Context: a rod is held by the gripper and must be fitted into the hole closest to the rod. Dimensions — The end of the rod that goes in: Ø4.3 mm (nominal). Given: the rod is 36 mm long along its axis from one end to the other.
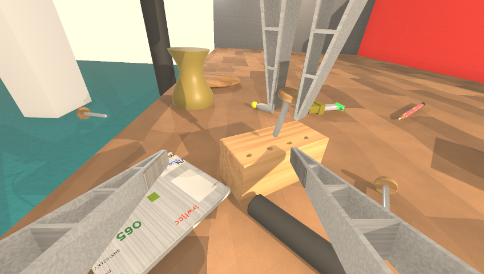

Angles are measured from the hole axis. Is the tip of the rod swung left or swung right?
It's swung left.
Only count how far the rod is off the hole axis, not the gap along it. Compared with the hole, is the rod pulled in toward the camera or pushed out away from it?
Pushed out
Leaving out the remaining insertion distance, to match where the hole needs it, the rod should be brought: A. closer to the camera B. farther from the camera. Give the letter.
A
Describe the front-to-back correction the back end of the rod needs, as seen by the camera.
Leaning away from the camera
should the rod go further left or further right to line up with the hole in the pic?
further left
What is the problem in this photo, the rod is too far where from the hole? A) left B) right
B
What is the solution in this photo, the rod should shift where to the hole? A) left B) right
A
